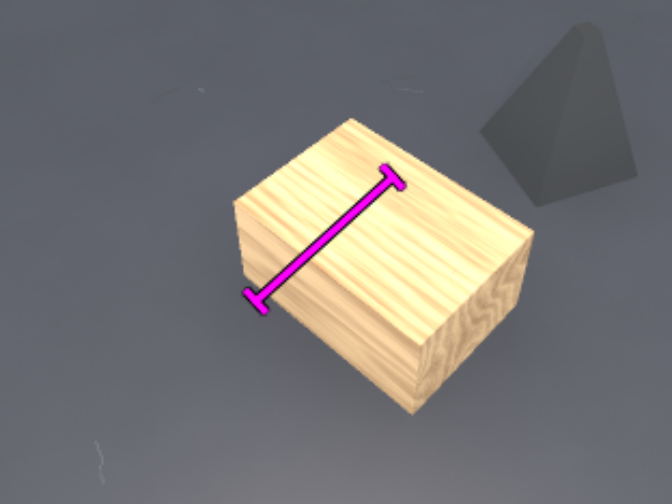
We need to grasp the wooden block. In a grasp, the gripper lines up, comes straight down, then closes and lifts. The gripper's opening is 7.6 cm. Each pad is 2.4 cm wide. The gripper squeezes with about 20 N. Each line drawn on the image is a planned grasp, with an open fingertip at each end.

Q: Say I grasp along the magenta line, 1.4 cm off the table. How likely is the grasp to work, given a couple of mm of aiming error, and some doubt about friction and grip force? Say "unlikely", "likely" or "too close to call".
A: likely
